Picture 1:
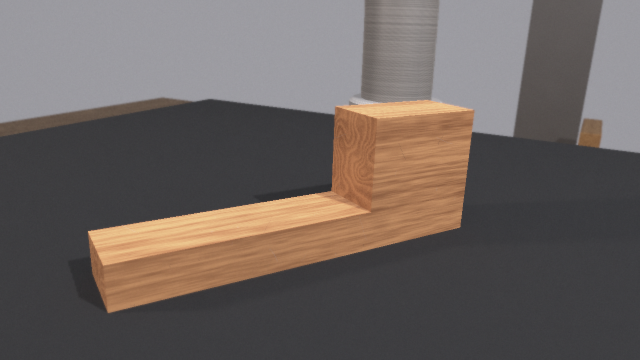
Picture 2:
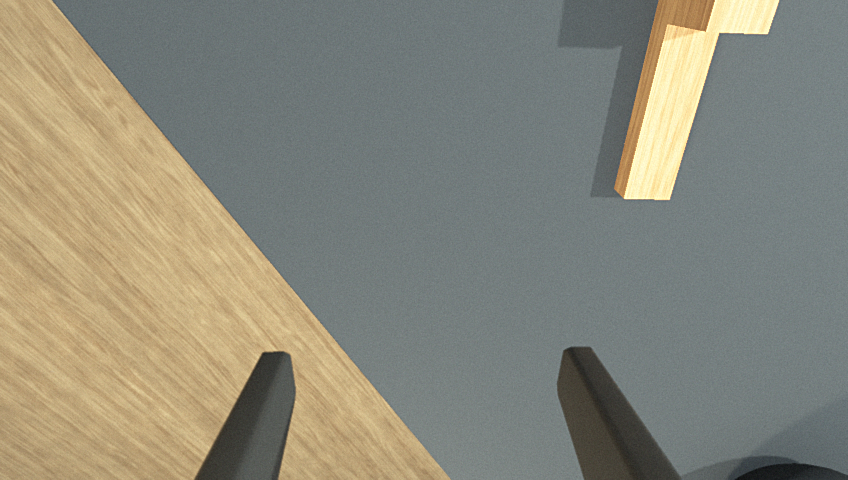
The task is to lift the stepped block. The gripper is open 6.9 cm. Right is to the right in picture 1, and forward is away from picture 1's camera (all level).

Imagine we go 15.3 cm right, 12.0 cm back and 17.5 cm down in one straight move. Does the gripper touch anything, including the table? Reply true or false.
true
